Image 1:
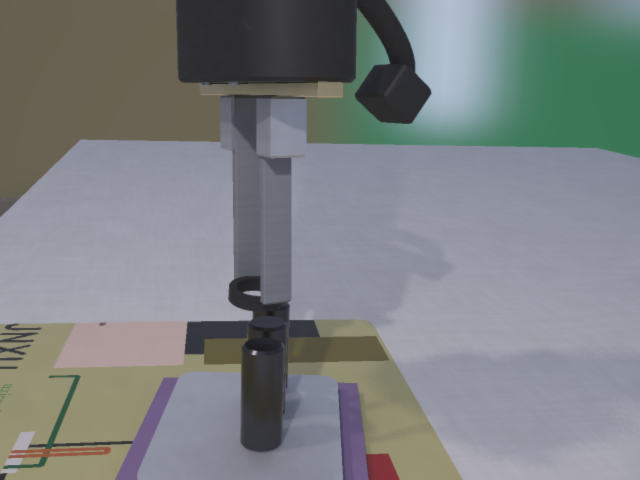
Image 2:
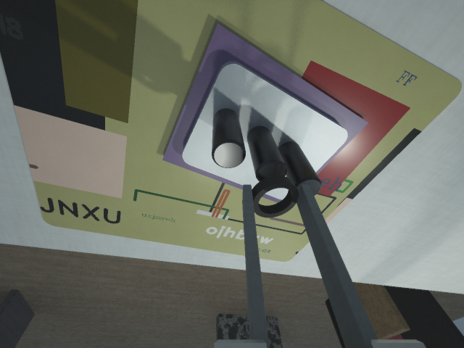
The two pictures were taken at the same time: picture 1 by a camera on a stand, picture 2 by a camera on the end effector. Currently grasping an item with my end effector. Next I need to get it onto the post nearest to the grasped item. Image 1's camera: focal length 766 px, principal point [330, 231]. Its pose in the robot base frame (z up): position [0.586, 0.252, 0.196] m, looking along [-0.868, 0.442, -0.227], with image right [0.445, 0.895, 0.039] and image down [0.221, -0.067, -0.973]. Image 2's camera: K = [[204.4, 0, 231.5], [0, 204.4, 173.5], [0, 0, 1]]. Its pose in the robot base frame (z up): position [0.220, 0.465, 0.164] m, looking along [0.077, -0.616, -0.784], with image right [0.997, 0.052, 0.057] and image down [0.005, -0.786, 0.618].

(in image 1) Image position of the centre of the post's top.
[267, 321]
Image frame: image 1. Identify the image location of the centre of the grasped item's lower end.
[256, 299]
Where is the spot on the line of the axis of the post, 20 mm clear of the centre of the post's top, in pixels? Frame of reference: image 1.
[268, 282]
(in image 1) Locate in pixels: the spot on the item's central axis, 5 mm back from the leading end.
[257, 290]
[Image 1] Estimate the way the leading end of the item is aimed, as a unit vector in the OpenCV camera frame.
[-0.10, 0.94, 0.33]
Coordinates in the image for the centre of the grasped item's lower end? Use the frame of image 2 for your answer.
[271, 193]
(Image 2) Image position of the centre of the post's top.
[271, 173]
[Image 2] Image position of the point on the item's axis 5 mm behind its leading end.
[274, 199]
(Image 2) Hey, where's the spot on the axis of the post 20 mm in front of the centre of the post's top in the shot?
[279, 196]
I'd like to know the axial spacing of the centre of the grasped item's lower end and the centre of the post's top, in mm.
11.6
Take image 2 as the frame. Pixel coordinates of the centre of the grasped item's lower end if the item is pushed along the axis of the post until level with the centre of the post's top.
[268, 180]
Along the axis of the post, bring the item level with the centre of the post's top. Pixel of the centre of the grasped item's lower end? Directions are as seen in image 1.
[256, 322]
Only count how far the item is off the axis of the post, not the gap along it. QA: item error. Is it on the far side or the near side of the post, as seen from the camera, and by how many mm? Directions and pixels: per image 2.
Far side, 4.6 mm
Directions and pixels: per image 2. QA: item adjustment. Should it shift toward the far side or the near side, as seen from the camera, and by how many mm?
Near side, 4.6 mm
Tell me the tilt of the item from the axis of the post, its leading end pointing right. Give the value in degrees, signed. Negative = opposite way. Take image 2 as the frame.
-7
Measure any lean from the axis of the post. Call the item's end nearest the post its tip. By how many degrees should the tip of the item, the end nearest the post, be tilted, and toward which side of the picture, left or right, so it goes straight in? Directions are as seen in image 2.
7° to the right
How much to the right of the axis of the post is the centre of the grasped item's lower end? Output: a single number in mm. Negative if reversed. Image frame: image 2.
-3.4
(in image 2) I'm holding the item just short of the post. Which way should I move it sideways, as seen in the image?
Right.
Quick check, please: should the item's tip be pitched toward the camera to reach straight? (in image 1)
Yes
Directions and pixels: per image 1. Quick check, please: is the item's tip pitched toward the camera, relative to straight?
No
